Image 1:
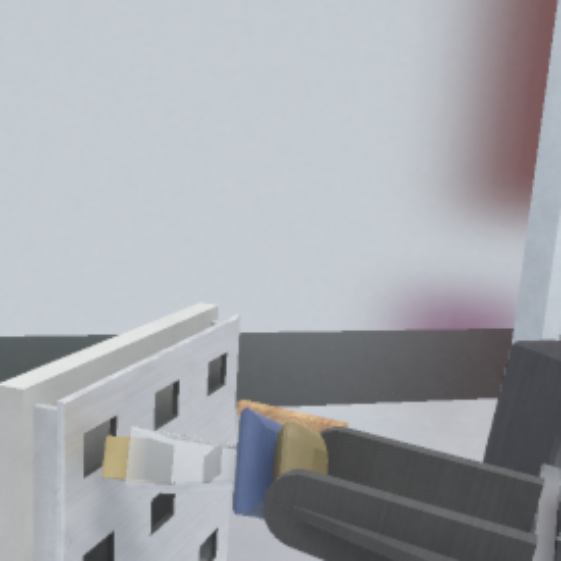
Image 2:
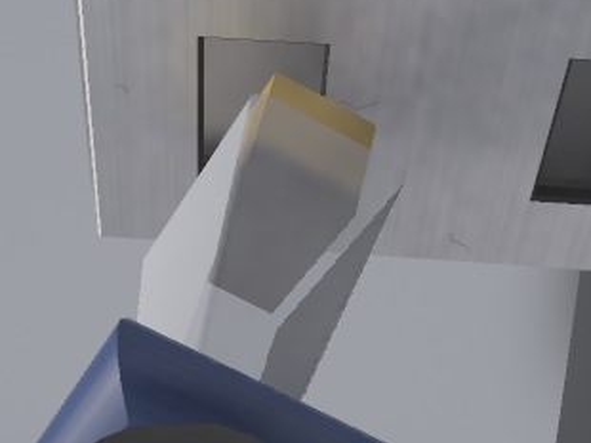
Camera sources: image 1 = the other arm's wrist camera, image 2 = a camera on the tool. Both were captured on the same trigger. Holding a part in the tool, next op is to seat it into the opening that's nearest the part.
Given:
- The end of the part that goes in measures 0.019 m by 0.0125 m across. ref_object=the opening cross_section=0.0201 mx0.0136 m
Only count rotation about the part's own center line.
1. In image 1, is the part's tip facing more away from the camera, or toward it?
away
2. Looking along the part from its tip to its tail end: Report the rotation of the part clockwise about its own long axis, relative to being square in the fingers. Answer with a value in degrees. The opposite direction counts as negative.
-24.7
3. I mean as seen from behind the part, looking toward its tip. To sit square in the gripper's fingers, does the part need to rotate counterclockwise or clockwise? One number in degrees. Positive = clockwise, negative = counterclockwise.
-24.7
